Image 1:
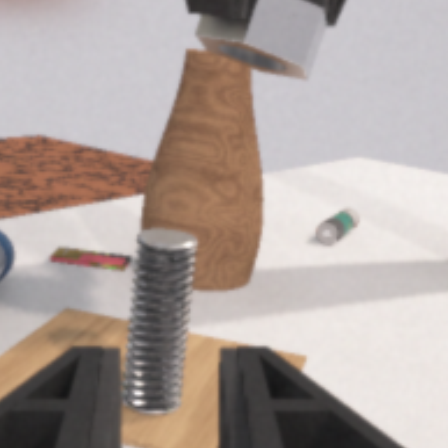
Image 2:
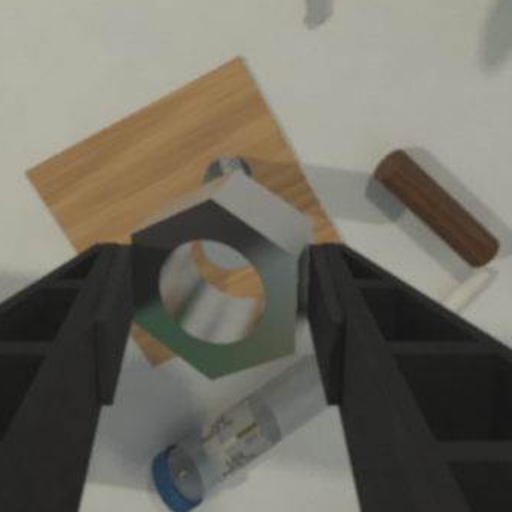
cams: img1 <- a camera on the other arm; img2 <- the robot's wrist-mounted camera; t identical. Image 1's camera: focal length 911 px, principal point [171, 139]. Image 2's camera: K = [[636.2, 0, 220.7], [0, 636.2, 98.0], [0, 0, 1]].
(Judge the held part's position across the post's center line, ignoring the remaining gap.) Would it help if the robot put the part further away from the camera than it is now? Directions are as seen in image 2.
Yes

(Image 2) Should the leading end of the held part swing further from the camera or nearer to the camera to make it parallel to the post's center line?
Nearer

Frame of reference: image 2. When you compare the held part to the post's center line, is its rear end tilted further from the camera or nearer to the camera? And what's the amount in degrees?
Nearer, 2°

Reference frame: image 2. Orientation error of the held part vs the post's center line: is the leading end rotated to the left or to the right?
Right

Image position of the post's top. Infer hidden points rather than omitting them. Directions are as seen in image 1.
[167, 236]

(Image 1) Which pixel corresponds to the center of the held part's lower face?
[252, 58]

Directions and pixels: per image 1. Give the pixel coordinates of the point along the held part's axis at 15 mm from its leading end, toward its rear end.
[269, 9]

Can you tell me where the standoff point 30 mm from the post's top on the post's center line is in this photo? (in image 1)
[176, 143]

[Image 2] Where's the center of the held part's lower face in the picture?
[237, 252]

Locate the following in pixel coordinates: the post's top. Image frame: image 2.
[231, 242]

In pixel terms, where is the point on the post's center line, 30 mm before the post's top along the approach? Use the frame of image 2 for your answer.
[232, 294]

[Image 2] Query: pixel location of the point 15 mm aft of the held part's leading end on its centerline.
[214, 287]

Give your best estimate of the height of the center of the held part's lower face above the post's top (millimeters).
59 mm

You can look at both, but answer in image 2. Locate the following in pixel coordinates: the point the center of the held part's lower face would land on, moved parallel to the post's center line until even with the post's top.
[232, 158]

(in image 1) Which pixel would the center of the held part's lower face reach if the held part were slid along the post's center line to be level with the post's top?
[230, 259]

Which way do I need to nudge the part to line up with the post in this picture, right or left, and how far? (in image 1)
Left, 20 mm

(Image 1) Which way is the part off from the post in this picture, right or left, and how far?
Right, 20 mm
